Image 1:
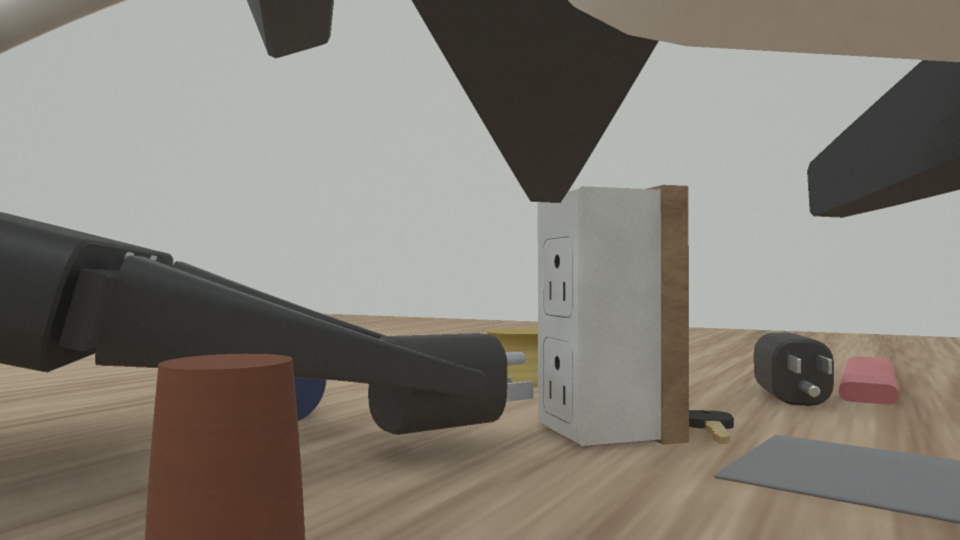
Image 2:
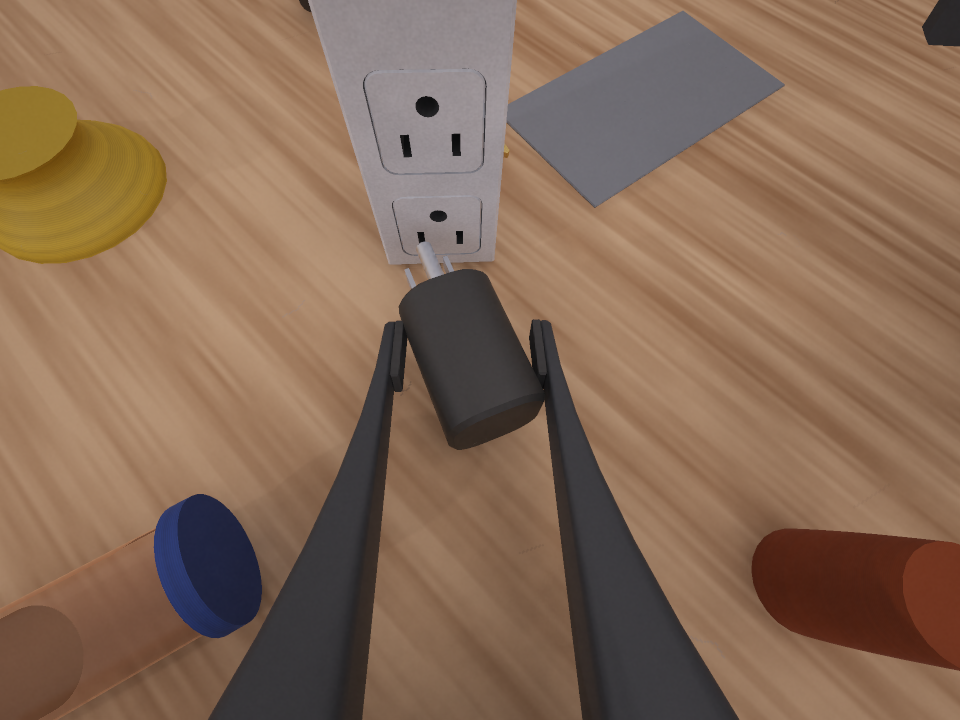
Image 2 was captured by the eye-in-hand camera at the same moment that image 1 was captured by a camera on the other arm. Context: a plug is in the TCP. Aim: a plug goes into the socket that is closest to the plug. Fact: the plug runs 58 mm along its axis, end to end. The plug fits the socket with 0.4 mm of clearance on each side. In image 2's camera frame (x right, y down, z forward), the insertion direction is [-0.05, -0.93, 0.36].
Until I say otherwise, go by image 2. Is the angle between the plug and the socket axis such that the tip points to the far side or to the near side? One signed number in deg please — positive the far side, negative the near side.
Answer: 3
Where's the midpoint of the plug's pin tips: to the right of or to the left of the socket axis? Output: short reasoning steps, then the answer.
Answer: Tip at [424, 257], socket at [439, 228]
Gap along the axis ≈ 12.3 mm
Pushed straight in, it lands at [424, 225]
Its miss has a component of 15.0 px left
Scale that way ≈ 3.13 px/mm
Offset = 15.0 / 3.13 = 4.8 mm
=> left
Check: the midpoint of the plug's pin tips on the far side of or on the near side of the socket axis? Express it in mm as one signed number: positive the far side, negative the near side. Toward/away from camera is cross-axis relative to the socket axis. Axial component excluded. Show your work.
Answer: Image 2: tip at [424, 257], socket at [439, 228]
Image 1: tip at [521, 373], socket at [557, 378]
Let g be the gap along the axis, d the offset away from image 2's camera, and s the offset to the right in image 2
s ≈ -4.8 mm
In image 2 it looks 8.8 mm out along the axis: 0.79 g + 0.61 d + 0.01 s = 8.8
In image 1 it looks -2.5 mm across the axis (down is positive): 0.97 d + 0.23 s = -2.5
Solving: g = 12.3 mm, d = -1.4 mm
=> -1.4
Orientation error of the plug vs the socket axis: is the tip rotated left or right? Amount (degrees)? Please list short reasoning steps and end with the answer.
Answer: Tip at [424, 257]
50 mm back along its center line: [487, 401]
If it were straight, that would be at [426, 415]
The difference has a component of 61.0 px right
At about 3.72 px/mm, that's 61.0 / 3.72 = 16.4 mm
Its rear end leans asin(16.4 / 50) = 19° that way, so its tip points left
=> left, 19°
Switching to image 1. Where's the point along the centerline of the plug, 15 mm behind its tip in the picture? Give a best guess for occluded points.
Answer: [490, 376]
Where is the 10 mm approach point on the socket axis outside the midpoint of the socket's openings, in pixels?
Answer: [532, 380]
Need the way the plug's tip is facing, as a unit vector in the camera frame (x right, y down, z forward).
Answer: [0.80, 0.02, 0.60]
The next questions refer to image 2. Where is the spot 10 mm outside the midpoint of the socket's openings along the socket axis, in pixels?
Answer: [440, 254]
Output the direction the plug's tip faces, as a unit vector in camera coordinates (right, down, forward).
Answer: [-0.38, -0.86, 0.35]
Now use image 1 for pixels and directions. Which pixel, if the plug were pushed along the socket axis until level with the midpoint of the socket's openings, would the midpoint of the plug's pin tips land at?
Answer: [552, 372]
